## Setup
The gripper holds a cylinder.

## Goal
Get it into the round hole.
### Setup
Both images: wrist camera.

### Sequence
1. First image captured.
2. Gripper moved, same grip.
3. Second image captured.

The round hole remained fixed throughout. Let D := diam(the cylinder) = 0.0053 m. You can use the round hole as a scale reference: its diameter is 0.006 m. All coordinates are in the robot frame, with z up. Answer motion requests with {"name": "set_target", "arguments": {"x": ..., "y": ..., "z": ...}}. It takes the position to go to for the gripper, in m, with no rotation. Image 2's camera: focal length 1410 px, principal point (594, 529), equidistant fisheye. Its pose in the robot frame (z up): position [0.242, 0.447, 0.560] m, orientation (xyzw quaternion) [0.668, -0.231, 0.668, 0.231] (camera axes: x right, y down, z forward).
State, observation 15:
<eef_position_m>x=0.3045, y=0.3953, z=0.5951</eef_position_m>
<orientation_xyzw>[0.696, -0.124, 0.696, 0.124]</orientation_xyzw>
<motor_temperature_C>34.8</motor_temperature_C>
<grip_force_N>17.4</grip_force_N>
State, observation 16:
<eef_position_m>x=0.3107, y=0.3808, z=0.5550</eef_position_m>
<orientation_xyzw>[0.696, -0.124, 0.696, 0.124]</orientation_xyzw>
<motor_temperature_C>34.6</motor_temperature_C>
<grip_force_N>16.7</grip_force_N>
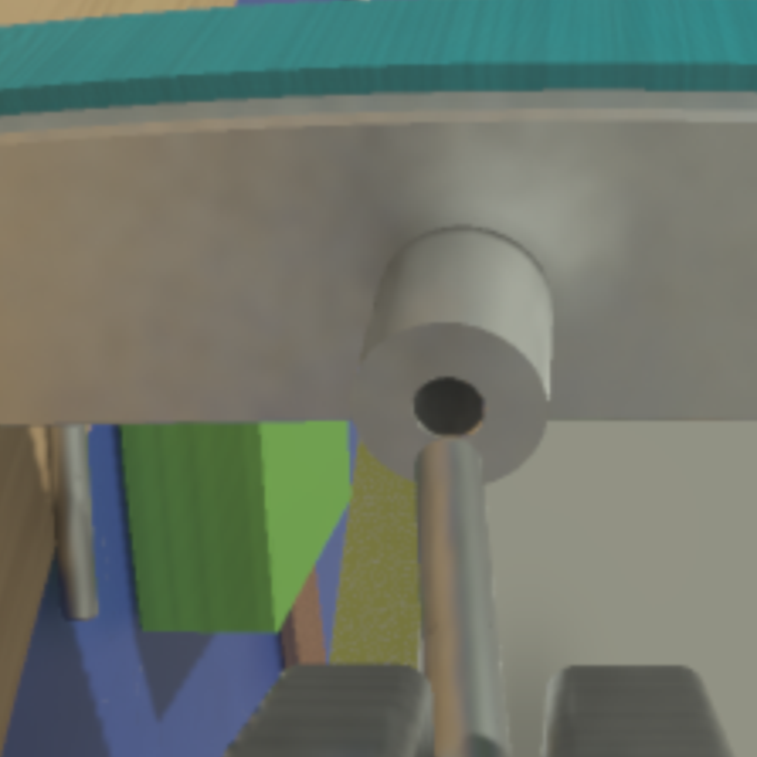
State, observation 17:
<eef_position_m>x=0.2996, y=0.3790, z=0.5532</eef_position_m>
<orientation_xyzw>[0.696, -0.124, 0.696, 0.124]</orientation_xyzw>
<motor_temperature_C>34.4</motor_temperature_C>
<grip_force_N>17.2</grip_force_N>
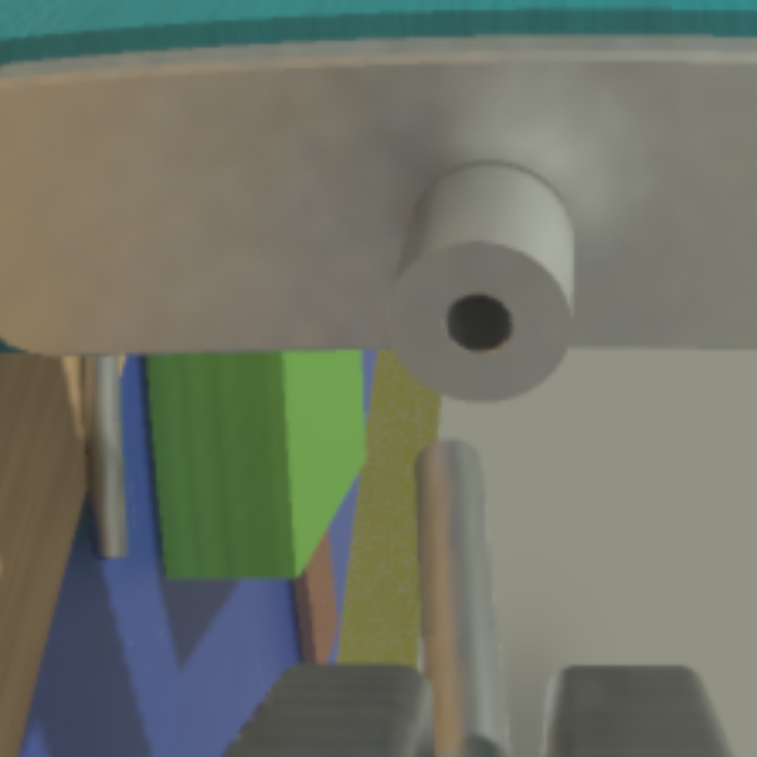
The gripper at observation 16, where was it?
x=0.3107, y=0.3808, z=0.5550

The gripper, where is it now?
x=0.2996, y=0.3790, z=0.5532
